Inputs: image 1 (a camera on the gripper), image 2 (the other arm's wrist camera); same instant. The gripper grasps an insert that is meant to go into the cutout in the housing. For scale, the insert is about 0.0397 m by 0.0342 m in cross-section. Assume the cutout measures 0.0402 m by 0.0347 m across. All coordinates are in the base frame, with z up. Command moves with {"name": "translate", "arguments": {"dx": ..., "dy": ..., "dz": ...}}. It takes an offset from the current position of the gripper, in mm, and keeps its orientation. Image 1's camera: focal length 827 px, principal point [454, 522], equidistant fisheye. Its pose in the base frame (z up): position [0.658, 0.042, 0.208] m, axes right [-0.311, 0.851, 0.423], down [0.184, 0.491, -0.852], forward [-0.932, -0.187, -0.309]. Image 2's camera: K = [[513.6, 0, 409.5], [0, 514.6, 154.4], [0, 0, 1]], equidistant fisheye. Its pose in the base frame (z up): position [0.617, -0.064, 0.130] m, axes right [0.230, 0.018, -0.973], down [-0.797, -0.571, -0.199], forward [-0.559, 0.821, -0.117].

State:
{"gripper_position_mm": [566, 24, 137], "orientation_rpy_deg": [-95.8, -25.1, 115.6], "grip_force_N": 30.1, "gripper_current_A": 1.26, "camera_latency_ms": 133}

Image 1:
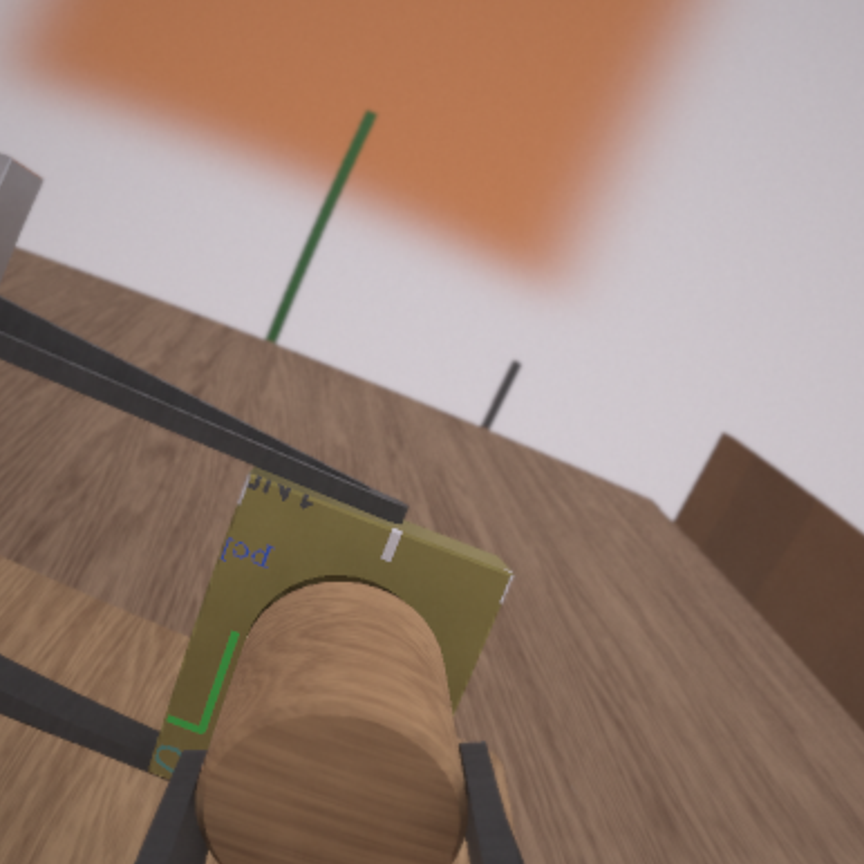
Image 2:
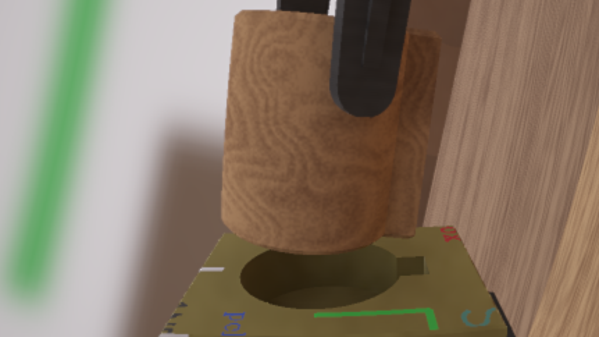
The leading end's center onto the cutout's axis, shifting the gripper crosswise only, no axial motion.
{"name": "translate", "arguments": {"dx": 0, "dy": 1, "dz": -3}}

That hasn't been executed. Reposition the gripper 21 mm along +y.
{"name": "translate", "arguments": {"dx": 0, "dy": 21, "dz": 0}}
